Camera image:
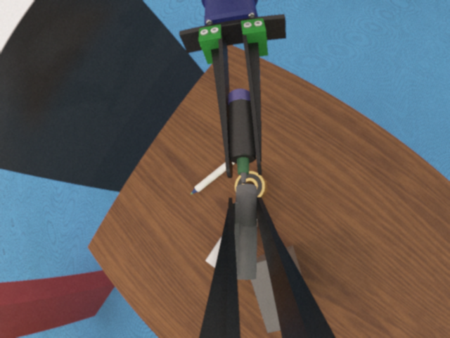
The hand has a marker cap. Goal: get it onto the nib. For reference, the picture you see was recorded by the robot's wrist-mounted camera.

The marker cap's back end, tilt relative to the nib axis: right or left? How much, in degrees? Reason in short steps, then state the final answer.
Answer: Leading end at (246, 186)
30 mm back along its center line: (245, 242)
If it were straight, that would be at (247, 242)
The difference has a component of 2.0 px left
At about 1.93 px/mm, that's 2.0 / 1.93 = 1.0 mm
Its back end leans asin(1.0 / 30) = 2° that way, so its leading end points right
So: left, 2 degrees
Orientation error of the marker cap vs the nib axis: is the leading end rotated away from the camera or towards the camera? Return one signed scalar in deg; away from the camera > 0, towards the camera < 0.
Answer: -1
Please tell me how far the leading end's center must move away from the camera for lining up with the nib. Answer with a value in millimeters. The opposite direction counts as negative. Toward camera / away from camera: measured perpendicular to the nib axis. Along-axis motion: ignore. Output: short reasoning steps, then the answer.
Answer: Leading end at (246, 186), nib at (243, 183)
Gap along the axis ≈ 2.1 mm
Pushed straight on, it lands at (246, 182)
Its miss has a component of 0.1 px towards the camera
Scale that way ≈ 0.54 px/mm
Offset = 0.1 / 0.54 = 0.2 mm
So: 0.2
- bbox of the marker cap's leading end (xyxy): [235, 183, 256, 189]
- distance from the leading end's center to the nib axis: 1.3 mm
